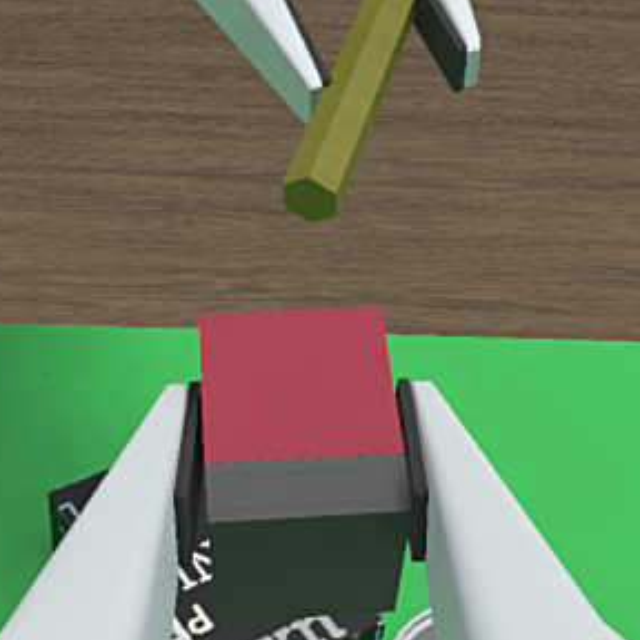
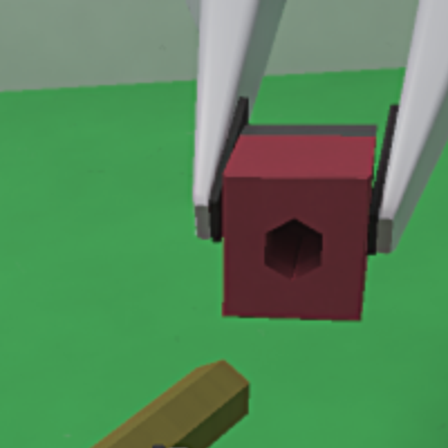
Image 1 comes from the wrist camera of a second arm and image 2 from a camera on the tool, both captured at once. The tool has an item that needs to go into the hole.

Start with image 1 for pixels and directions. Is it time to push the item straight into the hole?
No. Tilt the item's tail end 21° to the left and 3° toward the viewer, pivoting on its tip. Twist it 3° anticlockwise, as seen from its tail end. Shift the item 4.4 mm to the left and 6.2 mm toward the viewer. Then guide it straight in.
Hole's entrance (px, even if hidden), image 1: (288, 368)
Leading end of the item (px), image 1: (309, 200)
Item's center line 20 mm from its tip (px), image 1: (352, 97)
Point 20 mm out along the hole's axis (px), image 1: (274, 229)
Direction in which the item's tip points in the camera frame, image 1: [-0.27, 0.77, -0.57]
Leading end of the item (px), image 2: (222, 390)
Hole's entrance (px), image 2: (293, 249)
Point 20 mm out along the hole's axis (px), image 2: (278, 309)
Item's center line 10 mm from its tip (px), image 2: (177, 426)
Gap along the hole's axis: 30.1 mm
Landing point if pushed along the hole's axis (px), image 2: (252, 291)
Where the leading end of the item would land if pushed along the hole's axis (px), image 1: (333, 398)

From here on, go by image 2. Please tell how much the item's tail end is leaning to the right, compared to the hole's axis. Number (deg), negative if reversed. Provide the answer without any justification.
-21

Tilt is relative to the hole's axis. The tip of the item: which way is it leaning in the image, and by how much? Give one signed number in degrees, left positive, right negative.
-21°
